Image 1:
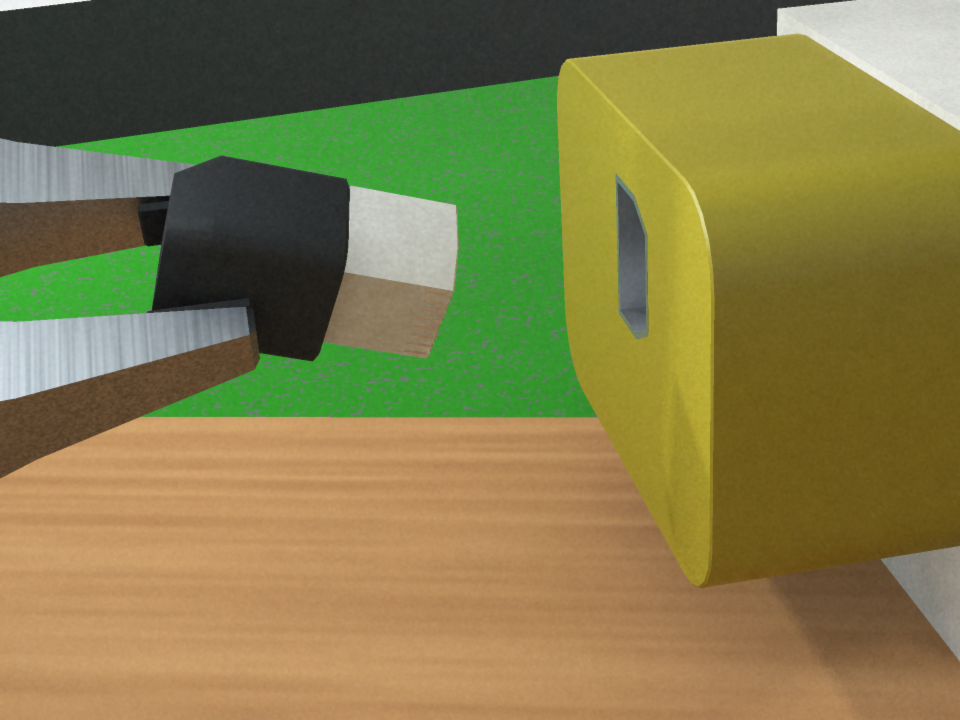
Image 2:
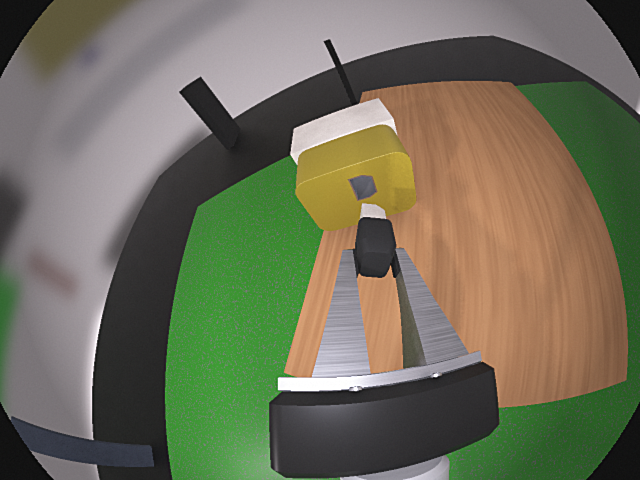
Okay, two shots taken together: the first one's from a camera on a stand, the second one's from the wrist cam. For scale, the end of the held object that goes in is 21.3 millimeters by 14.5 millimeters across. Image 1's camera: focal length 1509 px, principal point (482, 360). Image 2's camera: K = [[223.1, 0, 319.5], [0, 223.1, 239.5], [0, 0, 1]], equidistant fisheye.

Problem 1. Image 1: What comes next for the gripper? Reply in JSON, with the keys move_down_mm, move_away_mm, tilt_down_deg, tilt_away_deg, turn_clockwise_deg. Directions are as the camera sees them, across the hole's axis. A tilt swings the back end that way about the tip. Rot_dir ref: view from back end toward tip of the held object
{"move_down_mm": 0.0, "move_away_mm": 0.0, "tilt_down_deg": 17, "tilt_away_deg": 5, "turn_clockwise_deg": -24}
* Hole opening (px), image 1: (632, 264)
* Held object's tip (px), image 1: (439, 290)
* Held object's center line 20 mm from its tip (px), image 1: (307, 267)
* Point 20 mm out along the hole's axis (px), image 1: (502, 281)
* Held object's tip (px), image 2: (371, 218)
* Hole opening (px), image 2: (363, 187)
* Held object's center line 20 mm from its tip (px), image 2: (373, 238)
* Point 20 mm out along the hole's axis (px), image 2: (368, 207)
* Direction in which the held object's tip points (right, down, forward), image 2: [0.13, -0.64, 0.76]
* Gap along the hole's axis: 29.6 mm
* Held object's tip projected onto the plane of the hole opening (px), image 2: (363, 187)
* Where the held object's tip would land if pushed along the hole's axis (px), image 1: (632, 264)
